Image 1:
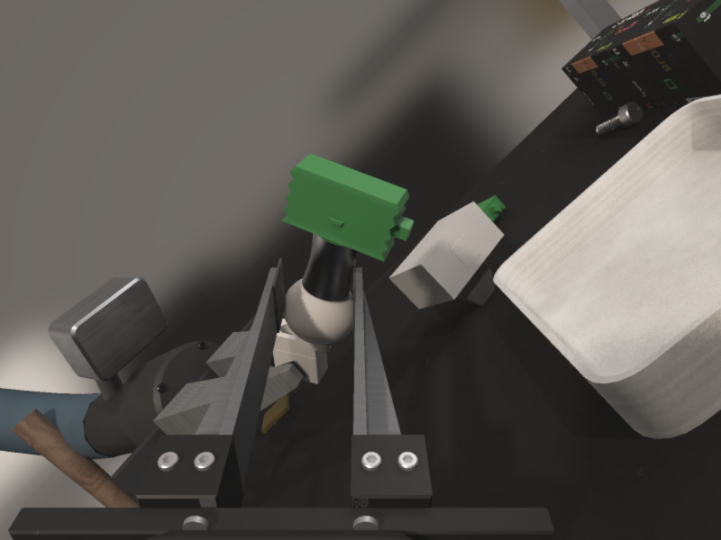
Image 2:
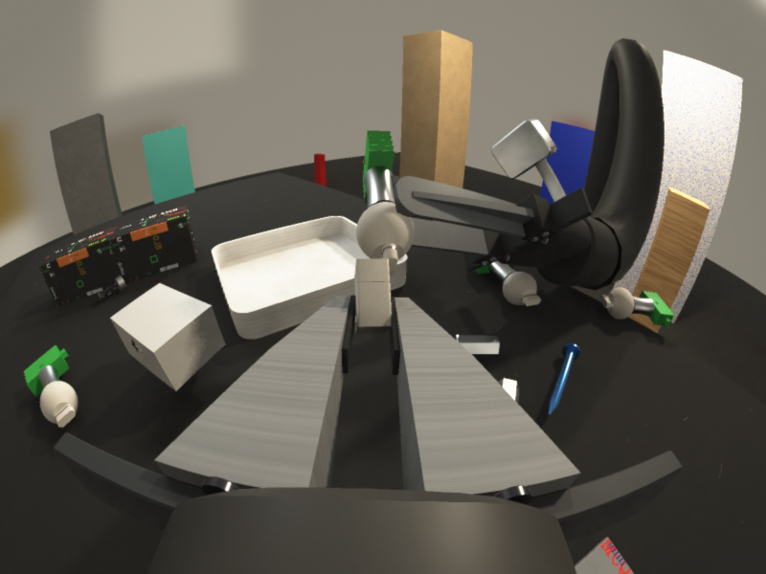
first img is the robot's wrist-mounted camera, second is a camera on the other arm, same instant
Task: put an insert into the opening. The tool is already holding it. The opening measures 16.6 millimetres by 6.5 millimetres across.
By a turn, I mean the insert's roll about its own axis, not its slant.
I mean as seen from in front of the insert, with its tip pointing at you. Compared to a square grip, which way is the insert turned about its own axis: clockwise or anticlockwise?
Anticlockwise

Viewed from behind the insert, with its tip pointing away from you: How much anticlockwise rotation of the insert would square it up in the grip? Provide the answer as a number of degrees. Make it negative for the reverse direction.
20

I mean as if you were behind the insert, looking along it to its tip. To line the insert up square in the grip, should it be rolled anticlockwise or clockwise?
Anticlockwise

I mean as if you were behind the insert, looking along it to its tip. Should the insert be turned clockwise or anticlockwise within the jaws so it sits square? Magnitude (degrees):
Anticlockwise, 20°
